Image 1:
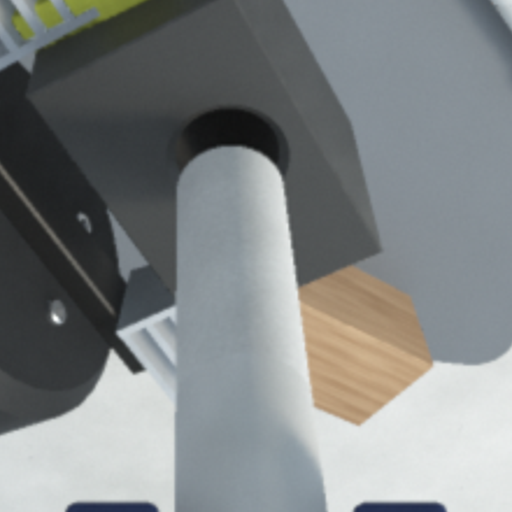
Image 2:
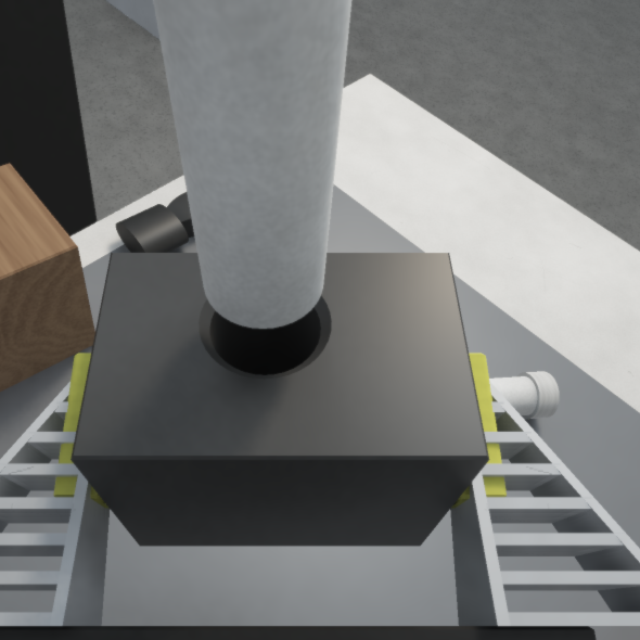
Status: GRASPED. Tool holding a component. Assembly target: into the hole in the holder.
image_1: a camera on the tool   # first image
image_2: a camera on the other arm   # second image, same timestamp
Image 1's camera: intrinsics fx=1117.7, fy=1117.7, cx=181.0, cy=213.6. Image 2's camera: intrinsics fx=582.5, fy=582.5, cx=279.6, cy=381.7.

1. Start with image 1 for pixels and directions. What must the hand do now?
It's lined up and straight, so slide it straight in.
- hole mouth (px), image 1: [227, 158]
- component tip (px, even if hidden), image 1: [229, 188]
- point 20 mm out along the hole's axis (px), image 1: [232, 230]
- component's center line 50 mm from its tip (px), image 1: [244, 420]
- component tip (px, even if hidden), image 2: [263, 284]
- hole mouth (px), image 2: [265, 321]
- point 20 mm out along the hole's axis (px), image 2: [261, 223]
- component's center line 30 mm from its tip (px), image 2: [256, 75]
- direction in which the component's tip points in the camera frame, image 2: [0.00, 0.50, 0.86]
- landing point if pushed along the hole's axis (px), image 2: [265, 321]
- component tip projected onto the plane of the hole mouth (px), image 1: [227, 158]
